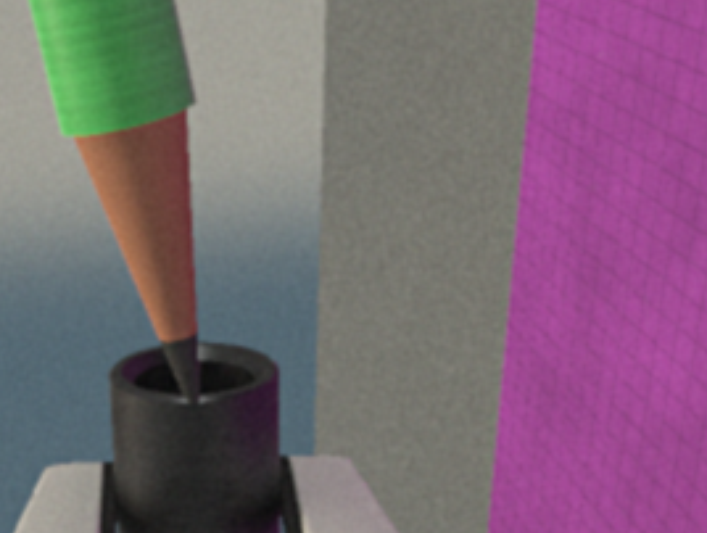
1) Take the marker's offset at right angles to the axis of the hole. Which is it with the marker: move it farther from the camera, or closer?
Move it farther from the camera, 14.8 mm.
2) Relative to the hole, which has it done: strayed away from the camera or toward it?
toward
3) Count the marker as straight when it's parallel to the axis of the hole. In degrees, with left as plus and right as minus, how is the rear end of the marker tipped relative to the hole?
+10.1°
